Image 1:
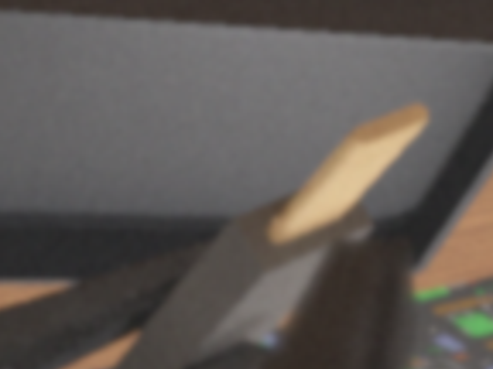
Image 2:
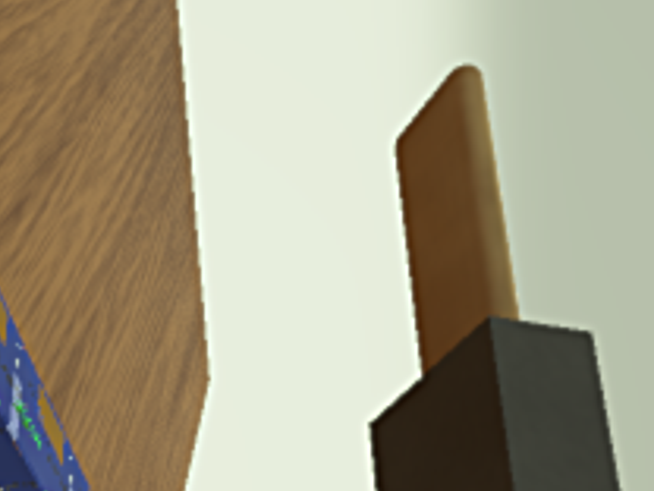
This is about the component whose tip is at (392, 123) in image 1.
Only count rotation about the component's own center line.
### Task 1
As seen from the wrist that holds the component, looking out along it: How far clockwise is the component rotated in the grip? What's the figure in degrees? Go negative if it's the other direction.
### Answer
+13

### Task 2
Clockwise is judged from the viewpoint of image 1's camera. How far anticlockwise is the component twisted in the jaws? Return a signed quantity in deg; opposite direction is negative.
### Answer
+13

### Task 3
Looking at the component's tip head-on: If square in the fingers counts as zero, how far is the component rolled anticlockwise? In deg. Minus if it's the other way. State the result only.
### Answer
+13

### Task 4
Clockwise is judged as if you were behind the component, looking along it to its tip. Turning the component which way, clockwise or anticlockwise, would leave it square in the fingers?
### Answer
Anticlockwise

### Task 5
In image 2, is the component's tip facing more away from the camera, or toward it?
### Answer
Away
